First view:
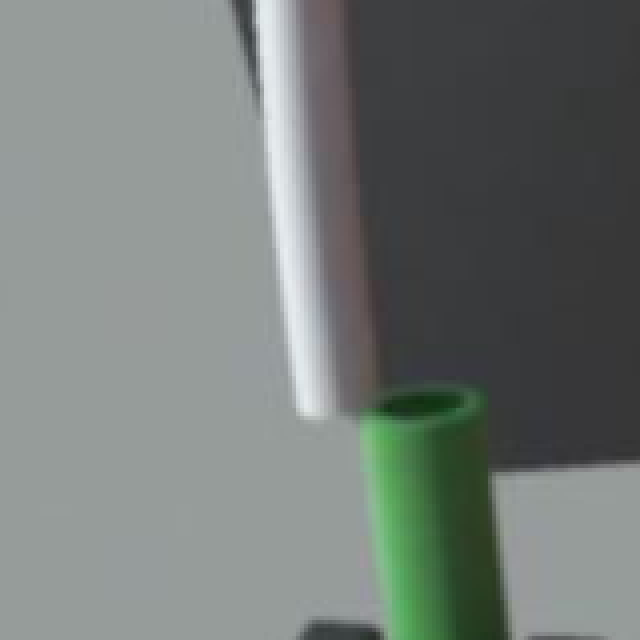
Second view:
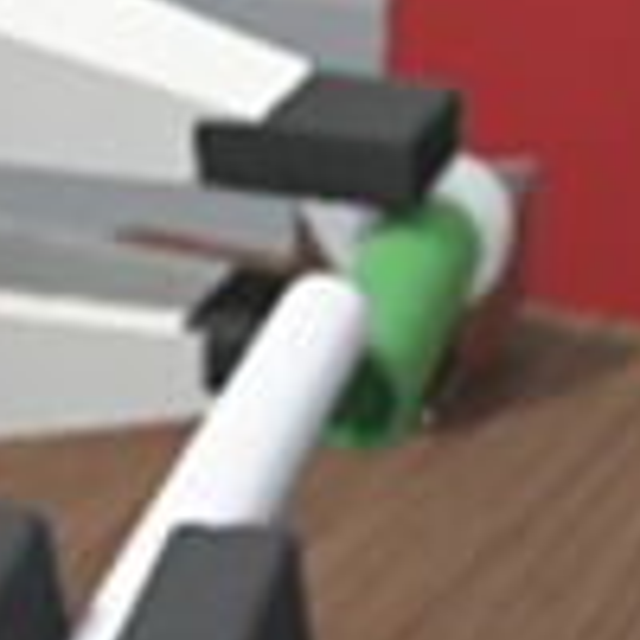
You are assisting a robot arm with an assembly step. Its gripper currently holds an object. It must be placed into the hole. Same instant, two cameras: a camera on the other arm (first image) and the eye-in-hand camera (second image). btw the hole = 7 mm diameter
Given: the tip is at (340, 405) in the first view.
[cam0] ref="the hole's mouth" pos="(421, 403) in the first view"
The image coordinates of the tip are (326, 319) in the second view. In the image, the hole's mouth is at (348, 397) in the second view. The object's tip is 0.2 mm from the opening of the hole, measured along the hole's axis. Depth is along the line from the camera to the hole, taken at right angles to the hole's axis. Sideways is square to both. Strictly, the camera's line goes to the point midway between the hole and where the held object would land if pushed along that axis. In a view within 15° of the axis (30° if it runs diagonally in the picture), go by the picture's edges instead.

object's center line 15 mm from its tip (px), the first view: (316, 204)
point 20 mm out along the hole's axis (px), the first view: (398, 133)
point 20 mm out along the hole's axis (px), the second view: (274, 539)
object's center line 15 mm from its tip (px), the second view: (273, 412)
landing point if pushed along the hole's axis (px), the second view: (327, 318)
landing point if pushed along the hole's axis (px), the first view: (340, 407)
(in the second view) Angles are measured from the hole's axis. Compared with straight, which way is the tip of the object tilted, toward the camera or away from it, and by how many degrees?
Away from the camera, 2°
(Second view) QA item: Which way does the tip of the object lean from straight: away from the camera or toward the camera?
The tip leans 2° away from the camera.
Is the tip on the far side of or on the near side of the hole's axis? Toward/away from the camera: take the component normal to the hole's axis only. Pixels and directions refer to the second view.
near side
